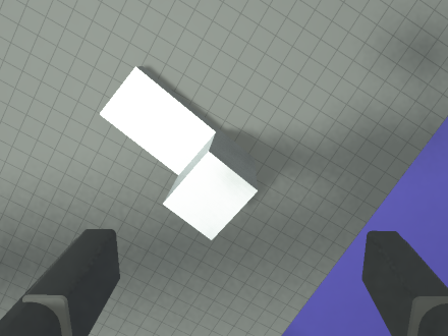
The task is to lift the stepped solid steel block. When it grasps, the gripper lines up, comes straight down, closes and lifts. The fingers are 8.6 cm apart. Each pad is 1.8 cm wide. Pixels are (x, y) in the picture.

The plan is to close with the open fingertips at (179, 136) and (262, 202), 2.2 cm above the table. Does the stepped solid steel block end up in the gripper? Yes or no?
Yes
